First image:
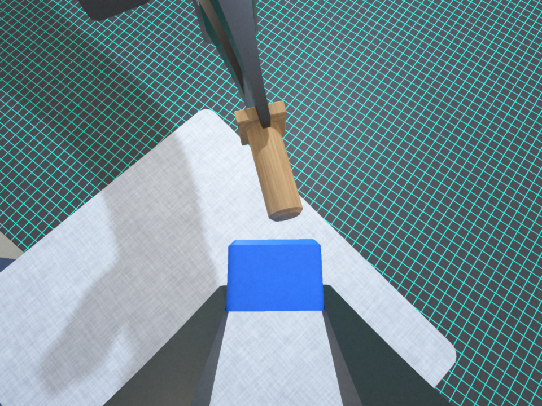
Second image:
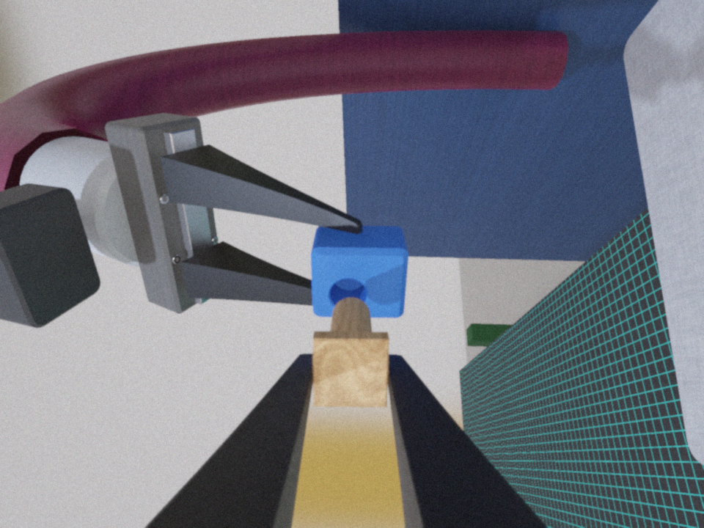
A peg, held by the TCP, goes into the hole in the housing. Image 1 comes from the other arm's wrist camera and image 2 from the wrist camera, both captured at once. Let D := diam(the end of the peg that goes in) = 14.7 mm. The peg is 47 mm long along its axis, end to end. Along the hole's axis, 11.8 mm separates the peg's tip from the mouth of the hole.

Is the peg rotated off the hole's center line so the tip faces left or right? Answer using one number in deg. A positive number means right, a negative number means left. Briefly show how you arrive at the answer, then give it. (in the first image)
Tip at (286, 216)
30 mm back along its center line: (269, 152)
If it were straight, that would be at (285, 150)
The difference has a component of 16.3 px left
At about 2.28 px/mm, that's 16.3 / 2.28 = 7.1 mm
Its tail end leans asin(7.1 / 30) = 14° that way, so its tip points right
=> +14
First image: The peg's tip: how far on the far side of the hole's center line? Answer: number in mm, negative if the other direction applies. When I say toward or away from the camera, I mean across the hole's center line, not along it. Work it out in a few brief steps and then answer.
The first image: tip at (286, 216), hole at (285, 244)
The second image: tip at (351, 313), hole at (348, 295)
Let g be the gap along the axis, d the offset away from the first image's camera, and s the offset to the right in the first image
s ≈ 0.9 mm
In the first image it looks 11.4 mm out along the axis: 0.99 g - 0.15 d = 11.4
In the second image it looks 1.4 mm across the axis (right is positive): 1.0 d - 0.01 s = 1.4
Solving: g = 11.7 mm, d = 1.4 mm
=> +1.4
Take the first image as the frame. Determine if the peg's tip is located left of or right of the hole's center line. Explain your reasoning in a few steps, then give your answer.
Tip at (286, 216), hole at (285, 244)
Gap along the axis ≈ 11.8 mm
Pushed straight in, it lands at (287, 245)
Its miss has a component of 2.3 px right
Scale that way ≈ 2.5 px/mm
Offset = 2.3 / 2.5 = 0.9 mm
=> right
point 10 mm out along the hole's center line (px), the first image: (284, 220)
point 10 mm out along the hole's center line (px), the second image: (347, 309)
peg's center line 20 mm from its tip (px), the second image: (351, 334)
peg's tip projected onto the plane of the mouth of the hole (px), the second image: (351, 297)
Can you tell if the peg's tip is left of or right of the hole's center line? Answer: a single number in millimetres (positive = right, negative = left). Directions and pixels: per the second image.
+1.4
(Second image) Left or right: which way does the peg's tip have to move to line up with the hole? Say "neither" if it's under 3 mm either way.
neither
